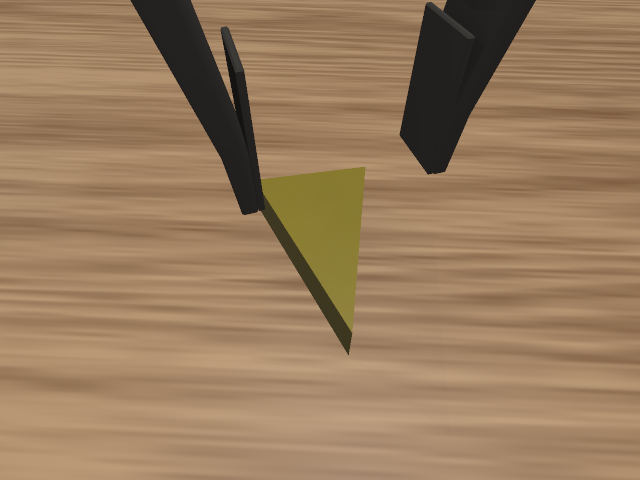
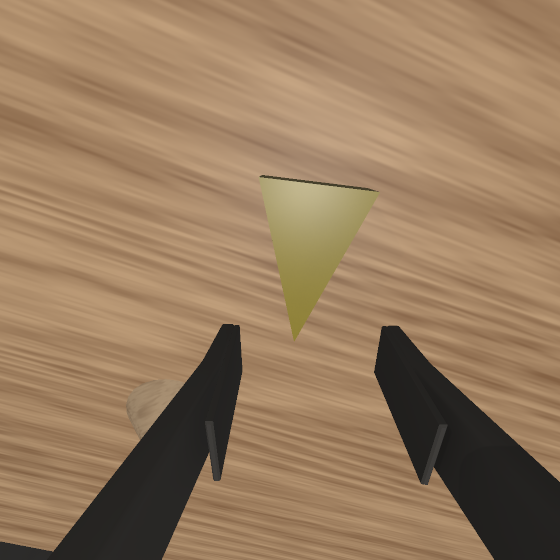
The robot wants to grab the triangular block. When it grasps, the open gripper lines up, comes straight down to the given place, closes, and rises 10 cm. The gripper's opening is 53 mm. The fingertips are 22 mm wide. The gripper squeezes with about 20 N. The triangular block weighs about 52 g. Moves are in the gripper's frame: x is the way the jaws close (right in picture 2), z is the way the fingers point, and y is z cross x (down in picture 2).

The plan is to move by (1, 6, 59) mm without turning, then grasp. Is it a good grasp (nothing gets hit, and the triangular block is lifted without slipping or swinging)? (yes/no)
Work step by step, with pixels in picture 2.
Open fingertips: (257, 295) and (346, 295)
Their height above the table: 13 mm
Way in: clear.
The fingers overlap it by 8 mm from their tips.
Width at the pads: 24 mm
Once gripped, the pads press on it about 20° from head-on.
Weight: about 52 g
Center of mass: (308, 240), 32 mm horizontally from the middle of where it's gripped
The pads can hold that.
Answer: yes
